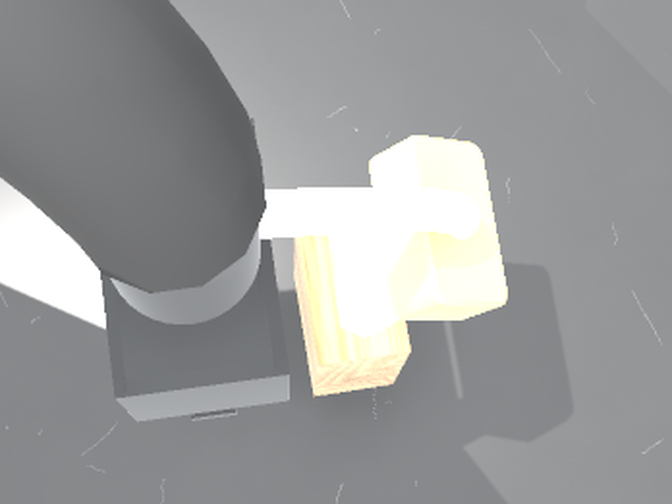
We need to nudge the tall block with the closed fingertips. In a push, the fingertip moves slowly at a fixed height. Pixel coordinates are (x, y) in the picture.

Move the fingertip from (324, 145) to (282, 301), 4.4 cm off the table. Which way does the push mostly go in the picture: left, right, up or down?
down

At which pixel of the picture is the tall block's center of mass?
(347, 309)

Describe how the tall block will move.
It slides, and turns counterclockwise by about 50° (seen from above).
